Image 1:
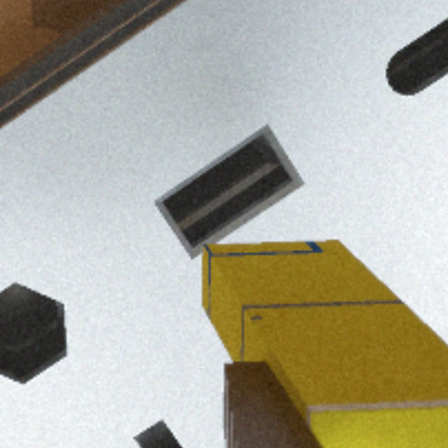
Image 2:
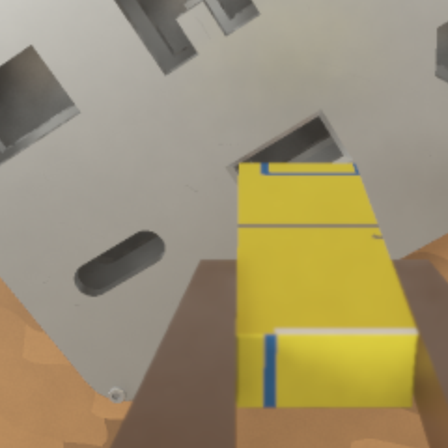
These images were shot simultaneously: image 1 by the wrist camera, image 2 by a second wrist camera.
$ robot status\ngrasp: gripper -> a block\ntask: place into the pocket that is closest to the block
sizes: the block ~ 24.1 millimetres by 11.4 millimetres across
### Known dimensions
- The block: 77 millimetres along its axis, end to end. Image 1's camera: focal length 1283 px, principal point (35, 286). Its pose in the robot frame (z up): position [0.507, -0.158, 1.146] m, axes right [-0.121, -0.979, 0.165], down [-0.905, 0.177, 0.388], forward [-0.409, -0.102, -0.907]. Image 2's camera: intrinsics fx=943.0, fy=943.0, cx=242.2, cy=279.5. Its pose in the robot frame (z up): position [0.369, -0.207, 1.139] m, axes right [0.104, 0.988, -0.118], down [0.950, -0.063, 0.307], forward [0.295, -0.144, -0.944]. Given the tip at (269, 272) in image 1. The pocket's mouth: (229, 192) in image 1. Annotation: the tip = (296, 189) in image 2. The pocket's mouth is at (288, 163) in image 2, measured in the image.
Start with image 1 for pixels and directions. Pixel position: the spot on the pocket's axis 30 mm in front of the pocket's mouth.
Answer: (266, 225)
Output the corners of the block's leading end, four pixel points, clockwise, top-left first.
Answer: (202, 243), (338, 239), (335, 300), (201, 305)
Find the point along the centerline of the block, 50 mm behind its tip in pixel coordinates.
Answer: (347, 373)
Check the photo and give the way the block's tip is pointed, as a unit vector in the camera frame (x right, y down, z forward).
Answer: [-0.05, -0.29, 0.96]
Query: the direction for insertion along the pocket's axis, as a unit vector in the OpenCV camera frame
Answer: [-0.08, -0.27, 0.96]
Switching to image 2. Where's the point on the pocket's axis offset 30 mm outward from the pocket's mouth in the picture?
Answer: (289, 207)
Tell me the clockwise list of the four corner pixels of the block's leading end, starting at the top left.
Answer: (238, 162), (355, 162), (352, 214), (238, 214)
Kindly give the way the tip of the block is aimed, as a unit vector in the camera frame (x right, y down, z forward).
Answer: [0.00, -0.41, 0.91]
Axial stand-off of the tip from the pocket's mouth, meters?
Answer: 0.0371 m
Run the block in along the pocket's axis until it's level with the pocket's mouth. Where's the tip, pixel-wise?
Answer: (293, 136)
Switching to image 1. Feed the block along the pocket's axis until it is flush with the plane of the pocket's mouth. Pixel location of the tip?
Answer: (223, 226)
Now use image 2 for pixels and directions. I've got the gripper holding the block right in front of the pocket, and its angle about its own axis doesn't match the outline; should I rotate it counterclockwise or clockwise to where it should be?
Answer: Rotate it 33° counterclockwise.
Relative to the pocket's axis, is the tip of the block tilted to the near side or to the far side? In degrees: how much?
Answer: far side, 1°
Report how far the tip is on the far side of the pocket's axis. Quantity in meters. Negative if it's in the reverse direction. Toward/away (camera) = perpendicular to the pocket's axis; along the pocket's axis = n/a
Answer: -0.0068
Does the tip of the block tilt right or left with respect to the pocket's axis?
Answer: left
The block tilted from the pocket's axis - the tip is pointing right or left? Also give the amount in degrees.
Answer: left, 2°
